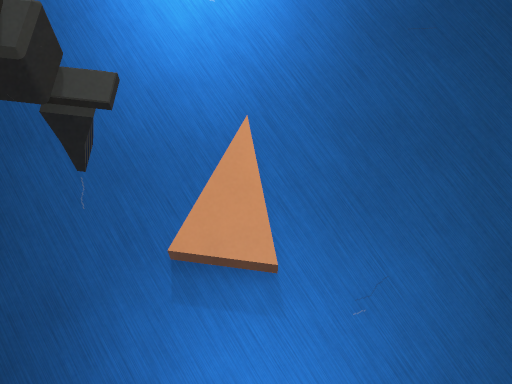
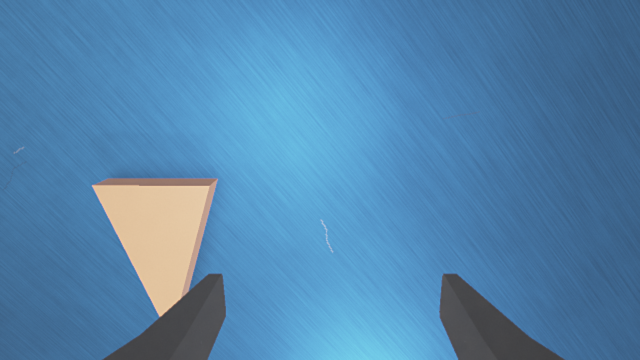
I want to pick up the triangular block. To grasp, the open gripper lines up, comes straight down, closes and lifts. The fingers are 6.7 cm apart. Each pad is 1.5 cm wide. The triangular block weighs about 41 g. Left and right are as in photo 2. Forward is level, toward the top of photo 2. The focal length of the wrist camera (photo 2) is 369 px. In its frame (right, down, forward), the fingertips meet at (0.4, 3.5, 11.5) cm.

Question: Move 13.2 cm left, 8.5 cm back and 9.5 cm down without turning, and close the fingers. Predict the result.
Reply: A finger hits the triangular block on the way in.

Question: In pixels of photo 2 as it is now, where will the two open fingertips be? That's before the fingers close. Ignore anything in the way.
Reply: (68, 324) and (173, 325)

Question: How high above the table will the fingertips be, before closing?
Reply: 0.7 cm
